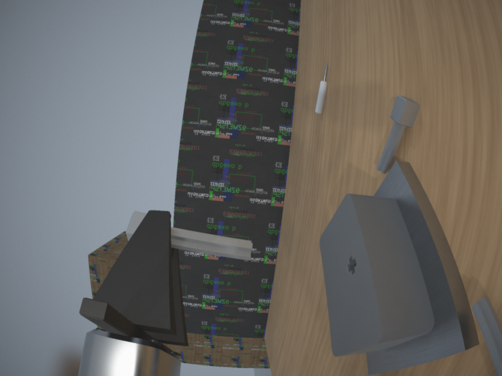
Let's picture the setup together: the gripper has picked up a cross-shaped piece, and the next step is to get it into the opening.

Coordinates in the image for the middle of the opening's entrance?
(351, 265)
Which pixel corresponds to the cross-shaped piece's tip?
(250, 250)
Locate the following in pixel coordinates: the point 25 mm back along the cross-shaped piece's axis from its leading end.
(206, 243)
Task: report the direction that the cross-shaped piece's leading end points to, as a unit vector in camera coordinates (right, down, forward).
[0.98, 0.18, 0.13]
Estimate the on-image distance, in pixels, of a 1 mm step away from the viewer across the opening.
0.7
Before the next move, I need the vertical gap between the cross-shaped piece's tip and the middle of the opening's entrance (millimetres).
70 mm
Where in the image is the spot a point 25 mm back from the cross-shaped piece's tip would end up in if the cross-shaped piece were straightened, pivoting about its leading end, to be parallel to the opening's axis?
(206, 246)
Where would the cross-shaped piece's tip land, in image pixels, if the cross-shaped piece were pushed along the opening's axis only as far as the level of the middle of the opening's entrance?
(361, 255)
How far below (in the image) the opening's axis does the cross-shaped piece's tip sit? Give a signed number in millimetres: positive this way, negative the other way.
-7
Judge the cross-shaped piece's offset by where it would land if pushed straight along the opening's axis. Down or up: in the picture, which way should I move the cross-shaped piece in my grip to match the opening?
down
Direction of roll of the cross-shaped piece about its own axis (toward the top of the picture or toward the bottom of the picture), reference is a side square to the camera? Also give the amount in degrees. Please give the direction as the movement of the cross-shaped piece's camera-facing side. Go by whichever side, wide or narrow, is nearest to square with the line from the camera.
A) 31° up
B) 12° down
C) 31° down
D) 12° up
A
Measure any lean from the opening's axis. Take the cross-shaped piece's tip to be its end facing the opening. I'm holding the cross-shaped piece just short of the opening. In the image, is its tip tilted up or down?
Down
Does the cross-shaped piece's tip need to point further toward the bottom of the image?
No
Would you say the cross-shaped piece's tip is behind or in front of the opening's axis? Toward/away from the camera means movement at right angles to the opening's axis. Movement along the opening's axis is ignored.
In front
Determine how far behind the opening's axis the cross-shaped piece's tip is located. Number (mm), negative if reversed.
-13
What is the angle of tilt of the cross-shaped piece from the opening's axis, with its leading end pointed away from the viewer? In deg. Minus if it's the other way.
+4
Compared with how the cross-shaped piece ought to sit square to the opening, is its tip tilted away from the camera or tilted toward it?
Away from the camera
